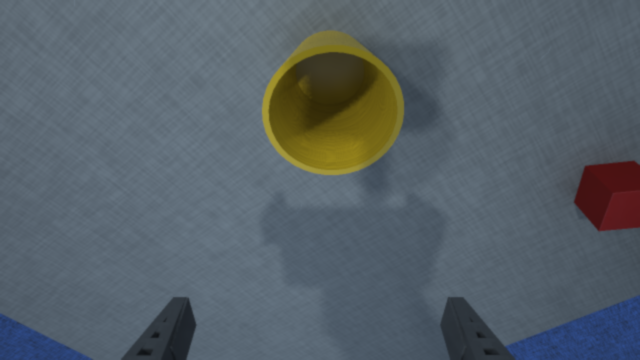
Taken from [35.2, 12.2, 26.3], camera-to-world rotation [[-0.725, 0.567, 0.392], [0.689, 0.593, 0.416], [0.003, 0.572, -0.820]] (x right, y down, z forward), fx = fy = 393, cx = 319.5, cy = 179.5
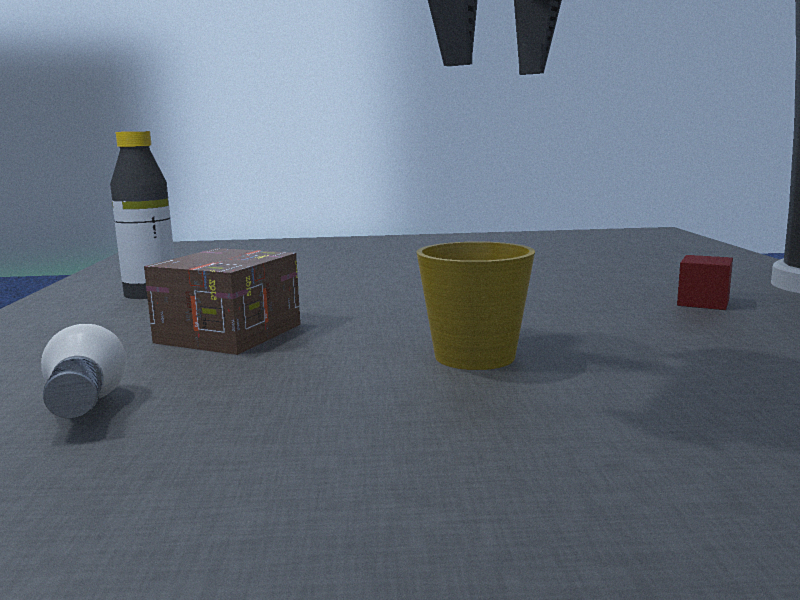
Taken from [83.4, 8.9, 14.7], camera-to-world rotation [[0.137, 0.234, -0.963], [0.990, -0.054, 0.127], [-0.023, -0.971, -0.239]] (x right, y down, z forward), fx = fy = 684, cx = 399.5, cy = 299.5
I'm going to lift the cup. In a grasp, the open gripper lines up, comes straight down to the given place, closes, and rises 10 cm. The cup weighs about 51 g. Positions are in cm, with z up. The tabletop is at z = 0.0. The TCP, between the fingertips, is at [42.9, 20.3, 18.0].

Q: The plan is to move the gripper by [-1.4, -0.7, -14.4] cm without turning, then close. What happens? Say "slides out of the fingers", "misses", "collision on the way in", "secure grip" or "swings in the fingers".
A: secure grip

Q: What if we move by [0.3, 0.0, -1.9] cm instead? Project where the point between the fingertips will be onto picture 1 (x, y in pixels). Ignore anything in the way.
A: [314, 271]

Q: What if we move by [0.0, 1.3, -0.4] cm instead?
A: [342, 317]

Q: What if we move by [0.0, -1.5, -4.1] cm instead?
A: [292, 208]

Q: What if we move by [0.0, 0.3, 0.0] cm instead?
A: [324, 315]

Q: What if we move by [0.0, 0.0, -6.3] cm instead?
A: [318, 196]

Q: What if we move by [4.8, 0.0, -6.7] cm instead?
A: [252, 243]

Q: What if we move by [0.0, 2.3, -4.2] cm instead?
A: [354, 256]
